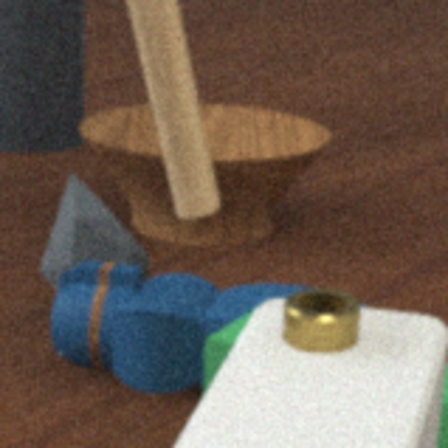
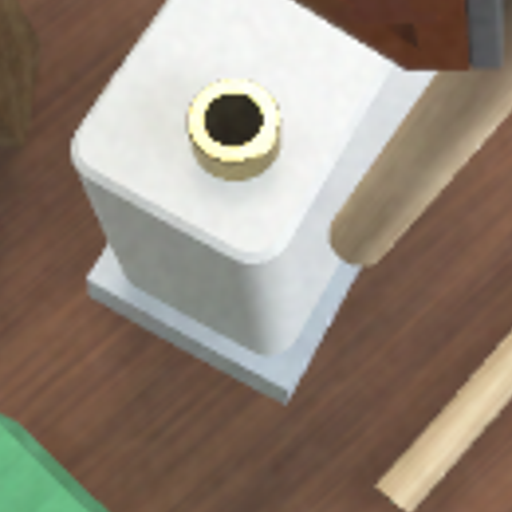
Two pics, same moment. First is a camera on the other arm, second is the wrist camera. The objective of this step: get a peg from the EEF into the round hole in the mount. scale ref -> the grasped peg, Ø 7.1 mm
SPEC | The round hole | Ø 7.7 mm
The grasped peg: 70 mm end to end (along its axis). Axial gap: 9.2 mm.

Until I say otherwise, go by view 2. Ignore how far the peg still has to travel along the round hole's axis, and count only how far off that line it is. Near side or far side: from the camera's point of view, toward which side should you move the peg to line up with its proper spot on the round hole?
Far side
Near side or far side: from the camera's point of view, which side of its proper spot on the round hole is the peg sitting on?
Near side
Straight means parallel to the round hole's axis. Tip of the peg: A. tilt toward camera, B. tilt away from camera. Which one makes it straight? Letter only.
A
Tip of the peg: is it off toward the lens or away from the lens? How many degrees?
Away from the lens, 3°
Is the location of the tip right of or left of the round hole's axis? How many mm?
right, 14 mm
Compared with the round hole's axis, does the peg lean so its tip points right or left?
left
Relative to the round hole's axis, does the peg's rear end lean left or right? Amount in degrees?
right, 12°
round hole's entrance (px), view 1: (322, 302)
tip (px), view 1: (198, 209)
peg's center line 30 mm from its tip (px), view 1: (155, 16)
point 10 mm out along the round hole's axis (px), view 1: (326, 240)
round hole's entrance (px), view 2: (233, 119)
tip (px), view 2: (358, 236)
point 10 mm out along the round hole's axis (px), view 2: (228, 83)
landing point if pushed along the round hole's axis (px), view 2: (356, 262)
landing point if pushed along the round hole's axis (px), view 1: (198, 263)
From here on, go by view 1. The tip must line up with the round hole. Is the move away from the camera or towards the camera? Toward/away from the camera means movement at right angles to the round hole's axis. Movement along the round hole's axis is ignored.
towards
